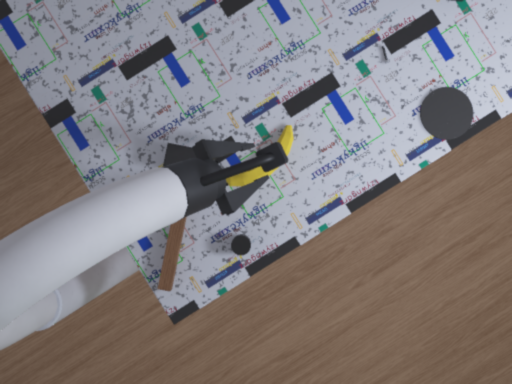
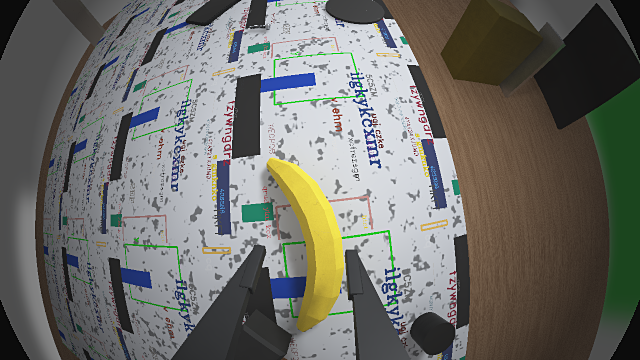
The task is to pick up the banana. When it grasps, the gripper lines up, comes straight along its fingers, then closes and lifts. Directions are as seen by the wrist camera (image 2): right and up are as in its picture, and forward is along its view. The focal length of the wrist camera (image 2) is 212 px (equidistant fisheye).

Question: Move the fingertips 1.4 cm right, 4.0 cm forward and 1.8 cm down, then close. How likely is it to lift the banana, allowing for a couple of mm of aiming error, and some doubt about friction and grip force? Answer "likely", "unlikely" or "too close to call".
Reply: likely

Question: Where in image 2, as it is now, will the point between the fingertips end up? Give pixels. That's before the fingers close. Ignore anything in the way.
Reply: (325, 256)

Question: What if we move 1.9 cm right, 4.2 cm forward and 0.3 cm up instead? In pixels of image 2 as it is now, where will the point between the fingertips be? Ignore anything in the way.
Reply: (332, 231)

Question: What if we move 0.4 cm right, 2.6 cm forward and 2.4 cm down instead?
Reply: (312, 269)

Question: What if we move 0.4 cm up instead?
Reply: (304, 245)
